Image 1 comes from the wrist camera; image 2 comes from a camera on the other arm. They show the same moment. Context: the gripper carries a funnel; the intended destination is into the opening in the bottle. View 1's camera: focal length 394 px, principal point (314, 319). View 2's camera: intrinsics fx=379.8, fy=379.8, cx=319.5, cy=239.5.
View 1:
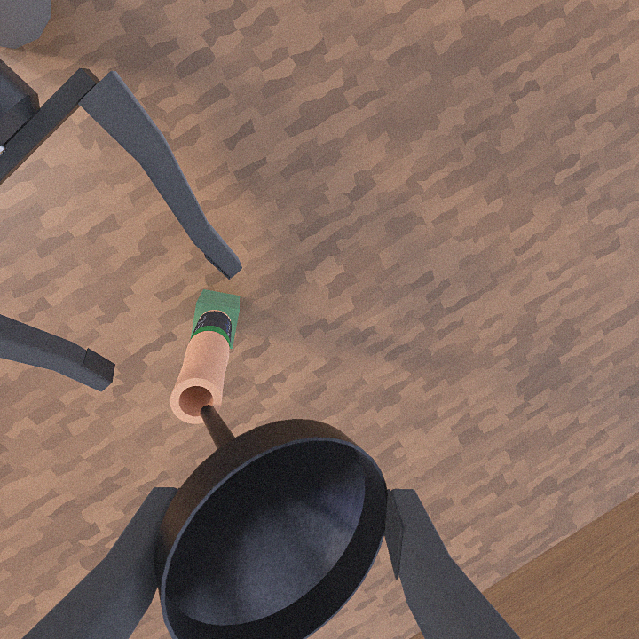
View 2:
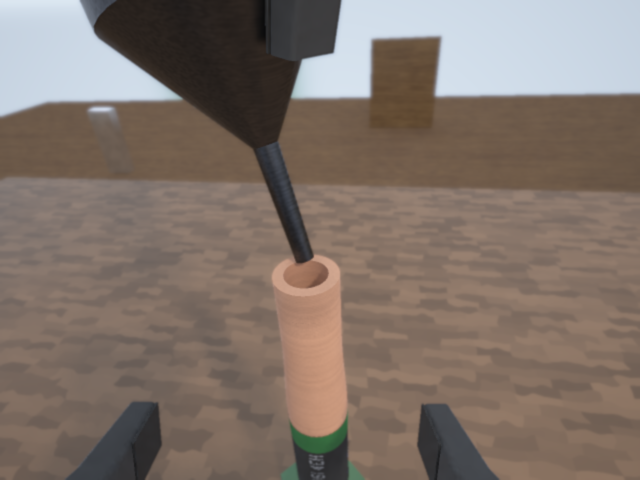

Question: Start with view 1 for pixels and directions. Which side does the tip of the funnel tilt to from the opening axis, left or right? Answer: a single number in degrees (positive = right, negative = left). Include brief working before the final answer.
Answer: Tip at (207, 411)
50 mm back along its center line: (247, 478)
If it were straight, that would be at (193, 490)
The difference has a component of 50.5 px right
At about 3.35 px/mm, that's 50.5 / 3.35 = 15.1 mm
Its tail end leans asin(15.1 / 50) = 18° that way, so its tip points left
Final answer: -18
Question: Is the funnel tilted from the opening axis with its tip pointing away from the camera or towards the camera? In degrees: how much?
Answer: away, 5 degrees
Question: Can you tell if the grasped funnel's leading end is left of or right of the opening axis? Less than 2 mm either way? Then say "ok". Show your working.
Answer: Tip at (207, 411), opening at (196, 401)
Gap along the axis ≈ 1.1 mm
Pushed straight in, it lands at (207, 410)
Its miss has a component of 13.2 px right
Scale that way ≈ 2.47 px/mm
Offset = 13.2 / 2.47 = 5.3 mm
Final answer: right
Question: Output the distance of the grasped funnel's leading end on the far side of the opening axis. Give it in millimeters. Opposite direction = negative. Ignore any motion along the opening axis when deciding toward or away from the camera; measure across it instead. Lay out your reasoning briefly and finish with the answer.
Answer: View 1: tip at (207, 411), opening at (196, 401)
View 2: tip at (304, 258), opening at (305, 273)
Let g be the gap along the axis, d the offset away from view 1's camera, and s the offset to the right in view 1
s ≈ 5.3 mm
In view 1 it looks 3.3 mm out along the axis: 0.44 g + 0.9 d - 0.03 s = 3.3
In view 2 it looks 4.7 mm out along the axis: 0.79 g + 0.32 d + 0.52 s = 4.7
Solving: g = 1.1 mm, d = 3.3 mm
Final answer: 3.3
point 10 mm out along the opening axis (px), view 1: (193, 412)
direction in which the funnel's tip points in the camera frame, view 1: [-0.48, -0.21, 0.85]
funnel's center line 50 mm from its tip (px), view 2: (248, 95)
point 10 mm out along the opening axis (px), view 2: (303, 246)
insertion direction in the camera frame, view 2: [0.05, 0.84, 0.54]
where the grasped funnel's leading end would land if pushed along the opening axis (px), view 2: (305, 261)
